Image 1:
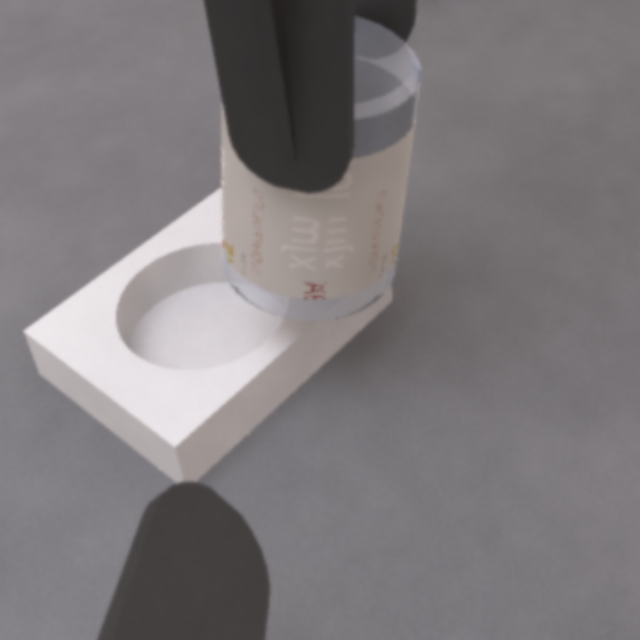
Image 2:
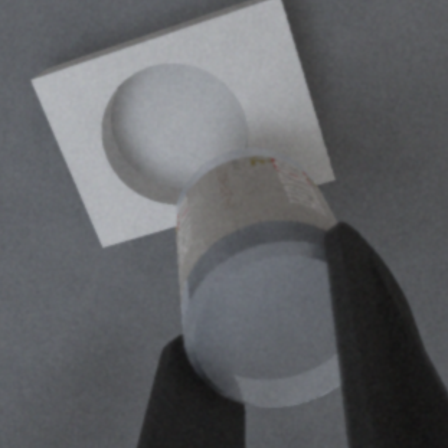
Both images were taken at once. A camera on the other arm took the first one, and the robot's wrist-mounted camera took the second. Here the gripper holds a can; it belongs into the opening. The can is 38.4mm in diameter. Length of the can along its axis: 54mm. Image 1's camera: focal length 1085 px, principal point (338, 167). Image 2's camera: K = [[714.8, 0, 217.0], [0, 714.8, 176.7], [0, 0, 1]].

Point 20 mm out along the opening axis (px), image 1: (188, 239)
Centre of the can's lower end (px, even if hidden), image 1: (308, 265)
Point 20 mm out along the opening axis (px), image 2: (165, 160)
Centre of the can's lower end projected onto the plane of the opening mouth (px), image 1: (313, 309)
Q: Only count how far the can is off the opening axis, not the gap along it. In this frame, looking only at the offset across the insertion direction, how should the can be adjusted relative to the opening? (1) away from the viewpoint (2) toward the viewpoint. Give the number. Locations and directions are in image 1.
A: 1
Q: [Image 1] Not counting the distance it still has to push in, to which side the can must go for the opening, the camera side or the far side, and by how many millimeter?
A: To the far side, 8 mm.
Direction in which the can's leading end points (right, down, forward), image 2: [-0.08, -0.38, 0.92]
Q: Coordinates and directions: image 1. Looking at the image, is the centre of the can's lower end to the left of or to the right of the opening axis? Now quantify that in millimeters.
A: Right, 25 mm
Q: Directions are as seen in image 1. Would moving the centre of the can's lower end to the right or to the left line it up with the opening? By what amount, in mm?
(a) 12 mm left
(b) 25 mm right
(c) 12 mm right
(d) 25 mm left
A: d
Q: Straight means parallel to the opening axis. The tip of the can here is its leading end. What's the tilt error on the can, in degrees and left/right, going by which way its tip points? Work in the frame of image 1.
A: 8° left
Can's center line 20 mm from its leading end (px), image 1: (313, 194)
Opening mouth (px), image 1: (202, 302)
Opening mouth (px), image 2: (174, 136)
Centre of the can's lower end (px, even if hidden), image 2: (248, 213)
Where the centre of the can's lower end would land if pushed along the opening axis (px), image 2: (249, 193)
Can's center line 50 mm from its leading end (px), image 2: (279, 323)
